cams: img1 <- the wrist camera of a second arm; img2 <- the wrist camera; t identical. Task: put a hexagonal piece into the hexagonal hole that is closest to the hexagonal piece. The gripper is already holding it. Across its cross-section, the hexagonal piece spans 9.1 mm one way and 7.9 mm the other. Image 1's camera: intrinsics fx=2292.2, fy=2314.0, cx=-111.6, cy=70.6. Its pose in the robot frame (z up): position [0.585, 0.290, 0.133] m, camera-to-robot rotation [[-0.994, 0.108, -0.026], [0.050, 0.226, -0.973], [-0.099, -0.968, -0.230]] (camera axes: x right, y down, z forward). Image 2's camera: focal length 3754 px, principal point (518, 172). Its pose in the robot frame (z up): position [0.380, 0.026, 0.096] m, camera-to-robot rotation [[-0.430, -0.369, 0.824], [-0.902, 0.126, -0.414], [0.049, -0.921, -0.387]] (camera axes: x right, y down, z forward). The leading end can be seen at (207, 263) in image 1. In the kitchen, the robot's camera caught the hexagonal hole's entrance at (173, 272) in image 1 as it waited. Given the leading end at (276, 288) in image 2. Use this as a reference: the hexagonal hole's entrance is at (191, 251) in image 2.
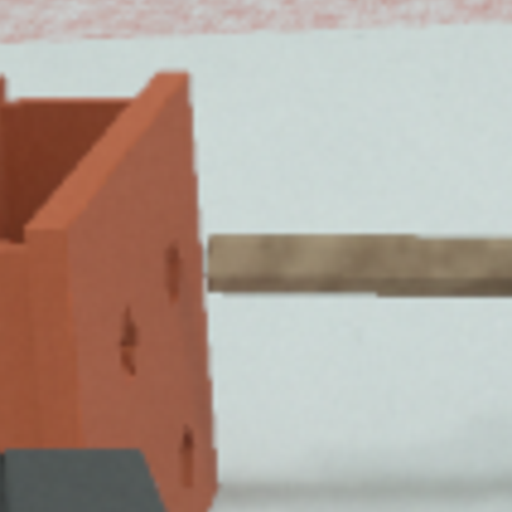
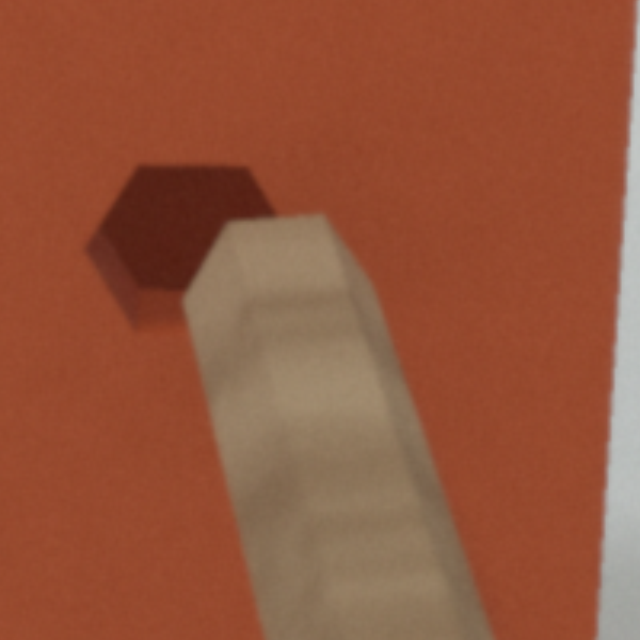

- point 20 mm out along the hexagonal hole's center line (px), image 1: (307, 274)
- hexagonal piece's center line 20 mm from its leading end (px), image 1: (342, 265)
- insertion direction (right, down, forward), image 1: [-0.94, 0.02, 0.33]
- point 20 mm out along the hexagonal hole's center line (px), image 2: (186, 437)
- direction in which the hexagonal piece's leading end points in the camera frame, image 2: [-0.19, -0.43, 0.88]
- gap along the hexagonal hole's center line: 4.4 mm
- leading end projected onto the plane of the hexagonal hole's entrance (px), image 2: (275, 250)
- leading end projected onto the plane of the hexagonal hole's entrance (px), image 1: (179, 262)

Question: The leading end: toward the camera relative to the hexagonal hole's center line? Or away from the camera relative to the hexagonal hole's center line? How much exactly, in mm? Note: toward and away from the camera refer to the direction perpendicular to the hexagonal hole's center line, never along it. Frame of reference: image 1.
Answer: 3.8 mm away

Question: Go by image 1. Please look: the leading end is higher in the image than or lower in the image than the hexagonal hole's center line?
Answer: higher

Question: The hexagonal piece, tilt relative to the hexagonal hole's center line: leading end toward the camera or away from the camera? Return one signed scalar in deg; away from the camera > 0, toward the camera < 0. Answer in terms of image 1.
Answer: -8
